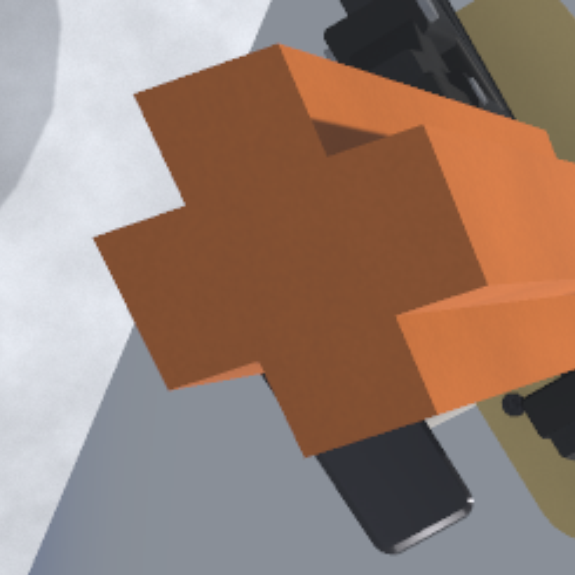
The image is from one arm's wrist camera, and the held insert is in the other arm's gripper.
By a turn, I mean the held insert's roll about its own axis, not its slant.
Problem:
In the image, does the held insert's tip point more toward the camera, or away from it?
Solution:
toward

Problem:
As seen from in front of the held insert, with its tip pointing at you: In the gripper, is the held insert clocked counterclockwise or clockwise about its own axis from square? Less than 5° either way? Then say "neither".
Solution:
clockwise

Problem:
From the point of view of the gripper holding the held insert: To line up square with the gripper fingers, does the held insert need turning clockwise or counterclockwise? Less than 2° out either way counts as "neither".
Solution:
clockwise
